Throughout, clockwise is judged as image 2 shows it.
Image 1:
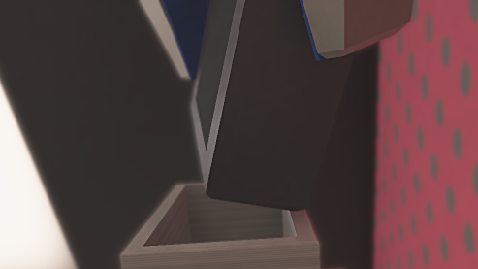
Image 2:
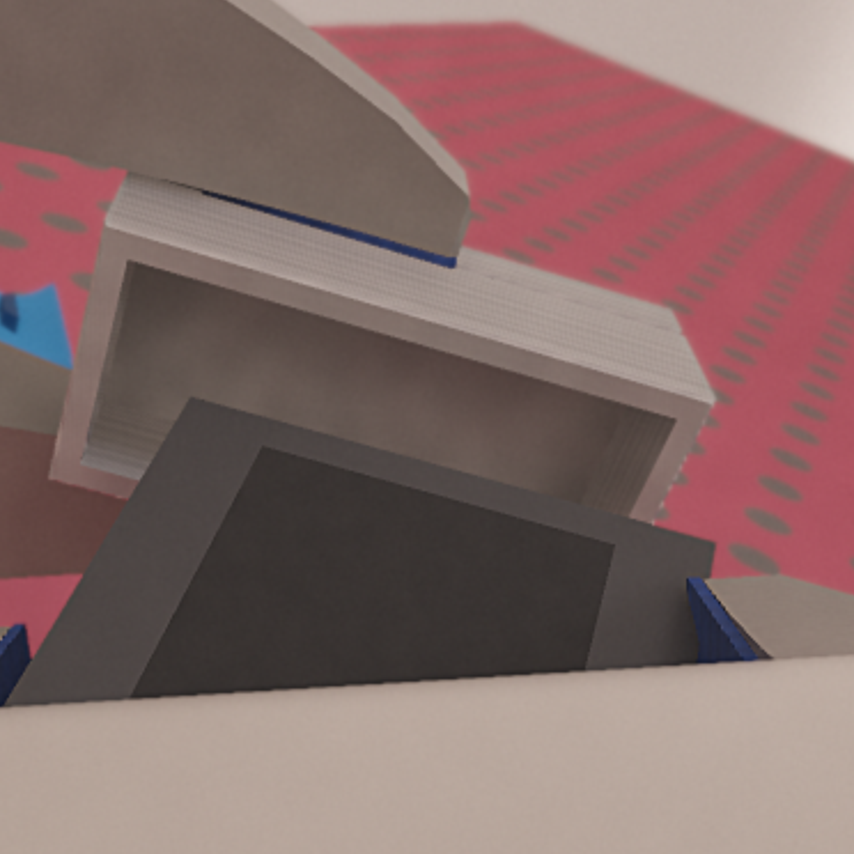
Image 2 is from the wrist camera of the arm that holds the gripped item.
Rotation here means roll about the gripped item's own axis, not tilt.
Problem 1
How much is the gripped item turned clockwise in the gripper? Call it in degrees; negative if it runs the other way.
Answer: 11.4
